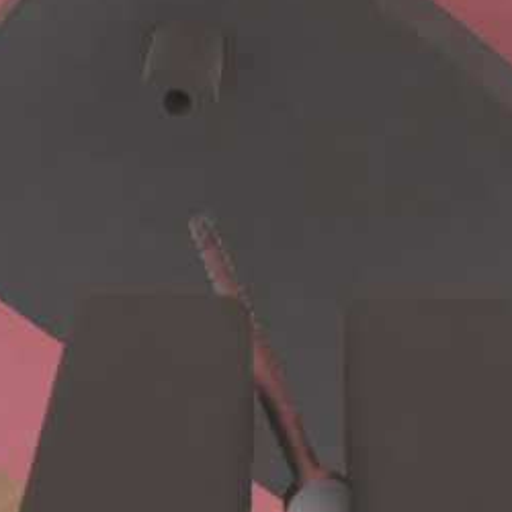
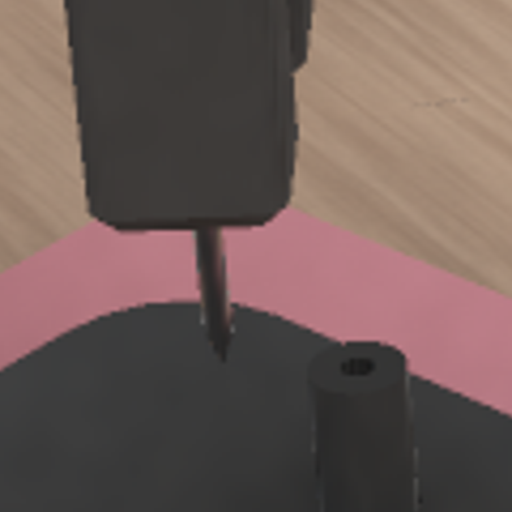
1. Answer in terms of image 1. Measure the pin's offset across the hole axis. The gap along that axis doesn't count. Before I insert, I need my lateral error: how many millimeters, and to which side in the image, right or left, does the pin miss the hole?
3 mm, right
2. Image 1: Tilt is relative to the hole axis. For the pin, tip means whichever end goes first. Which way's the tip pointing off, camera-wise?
Away from the camera.
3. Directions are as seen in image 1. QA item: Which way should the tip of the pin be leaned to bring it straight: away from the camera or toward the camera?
The tip should be leaned 4.0° toward the camera.
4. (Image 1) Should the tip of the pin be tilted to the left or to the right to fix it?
The tip should be tilted to the right.
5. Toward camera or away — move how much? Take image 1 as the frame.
9 mm toward the camera.
